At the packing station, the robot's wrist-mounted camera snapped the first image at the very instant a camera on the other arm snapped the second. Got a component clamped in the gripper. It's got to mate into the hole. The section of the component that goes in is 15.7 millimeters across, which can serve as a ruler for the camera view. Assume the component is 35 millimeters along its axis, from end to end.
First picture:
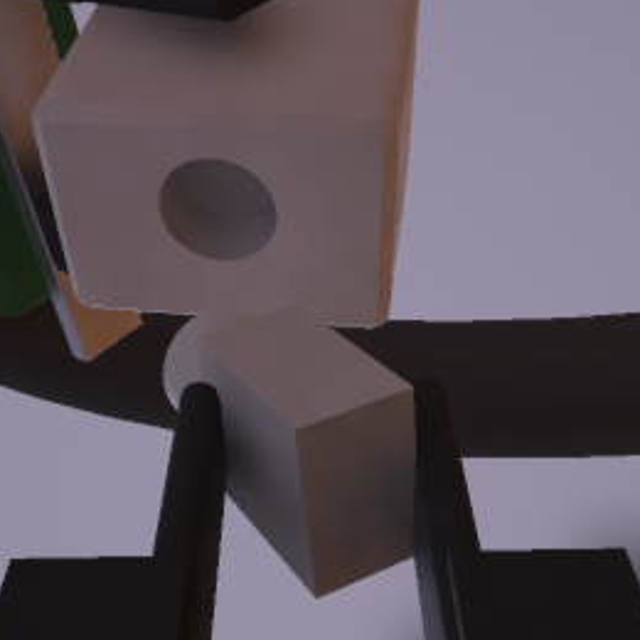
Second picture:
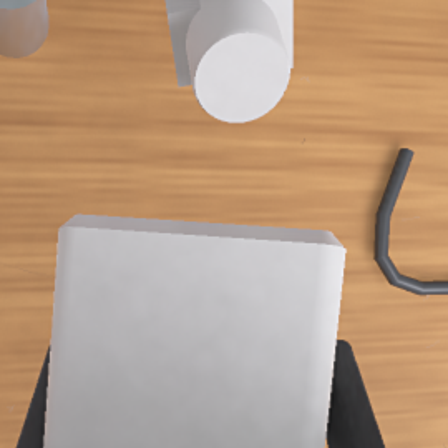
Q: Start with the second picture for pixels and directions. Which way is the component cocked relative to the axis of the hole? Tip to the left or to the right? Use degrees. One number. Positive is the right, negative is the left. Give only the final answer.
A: 10
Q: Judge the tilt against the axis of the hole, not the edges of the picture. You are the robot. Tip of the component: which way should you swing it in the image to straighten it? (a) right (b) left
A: b
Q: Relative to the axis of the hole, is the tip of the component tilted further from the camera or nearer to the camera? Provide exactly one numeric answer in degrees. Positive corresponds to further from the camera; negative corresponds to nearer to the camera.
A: -39
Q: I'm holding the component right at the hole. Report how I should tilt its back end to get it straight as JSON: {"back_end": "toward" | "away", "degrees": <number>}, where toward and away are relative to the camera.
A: {"back_end": "toward", "degrees": 39}
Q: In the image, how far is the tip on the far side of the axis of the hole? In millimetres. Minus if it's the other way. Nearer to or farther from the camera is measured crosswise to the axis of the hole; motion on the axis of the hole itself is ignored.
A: 5.0
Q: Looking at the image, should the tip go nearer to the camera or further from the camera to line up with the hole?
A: Nearer
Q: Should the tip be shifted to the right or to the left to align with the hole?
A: Left
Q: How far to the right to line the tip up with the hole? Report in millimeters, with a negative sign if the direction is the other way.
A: -4.0
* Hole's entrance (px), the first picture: [217, 212]
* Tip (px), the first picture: [220, 363]
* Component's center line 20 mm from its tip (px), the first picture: [294, 432]
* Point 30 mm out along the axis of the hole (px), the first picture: [168, 356]
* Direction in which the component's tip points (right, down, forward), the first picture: [-0.46, -0.45, 0.76]
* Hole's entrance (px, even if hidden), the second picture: [200, 248]
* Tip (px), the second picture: [241, 80]
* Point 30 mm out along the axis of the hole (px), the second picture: [218, 45]
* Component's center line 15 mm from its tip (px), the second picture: [229, 29]
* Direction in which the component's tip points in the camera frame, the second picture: [0.10, 0.83, -0.54]
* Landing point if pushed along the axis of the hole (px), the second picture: [225, 255]
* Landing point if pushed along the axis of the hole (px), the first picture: [257, 234]
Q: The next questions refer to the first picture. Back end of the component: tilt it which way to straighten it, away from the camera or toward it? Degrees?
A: Away from the camera, 29°
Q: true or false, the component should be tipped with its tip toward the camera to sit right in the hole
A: true
